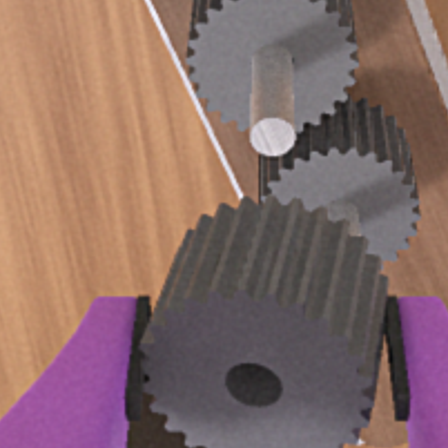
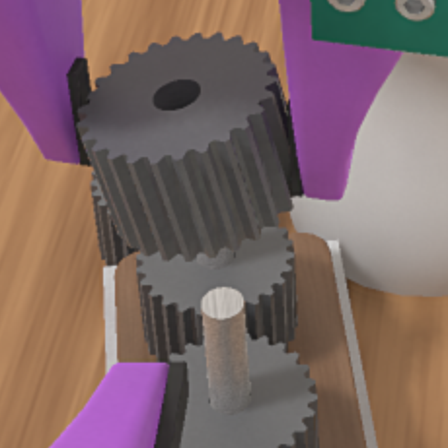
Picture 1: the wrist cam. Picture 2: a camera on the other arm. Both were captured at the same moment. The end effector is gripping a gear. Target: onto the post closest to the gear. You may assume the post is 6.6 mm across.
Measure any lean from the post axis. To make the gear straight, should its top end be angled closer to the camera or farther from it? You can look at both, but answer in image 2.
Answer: It should be angled closer to the camera.
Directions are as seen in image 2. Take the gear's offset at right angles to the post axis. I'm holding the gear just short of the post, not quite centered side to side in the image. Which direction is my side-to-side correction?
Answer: Rightward.
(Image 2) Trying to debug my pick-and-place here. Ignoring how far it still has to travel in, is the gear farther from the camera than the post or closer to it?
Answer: Closer
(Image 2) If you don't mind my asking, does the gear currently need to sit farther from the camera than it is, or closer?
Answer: farther
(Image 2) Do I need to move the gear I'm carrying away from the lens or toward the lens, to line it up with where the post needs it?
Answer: I need to move it away from the lens.
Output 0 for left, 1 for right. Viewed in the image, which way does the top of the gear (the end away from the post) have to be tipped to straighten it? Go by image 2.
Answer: 1
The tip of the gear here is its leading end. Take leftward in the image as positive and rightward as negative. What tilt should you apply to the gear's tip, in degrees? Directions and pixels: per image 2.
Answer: 11°
